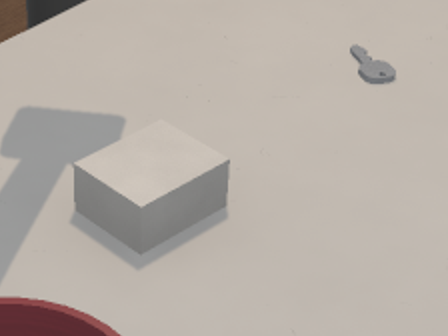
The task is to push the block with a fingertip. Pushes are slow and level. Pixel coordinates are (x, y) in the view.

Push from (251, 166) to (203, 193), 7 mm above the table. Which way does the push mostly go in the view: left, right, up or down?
left

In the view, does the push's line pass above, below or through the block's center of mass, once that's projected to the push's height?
Below it

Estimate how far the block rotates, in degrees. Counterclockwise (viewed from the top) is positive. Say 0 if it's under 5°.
-11
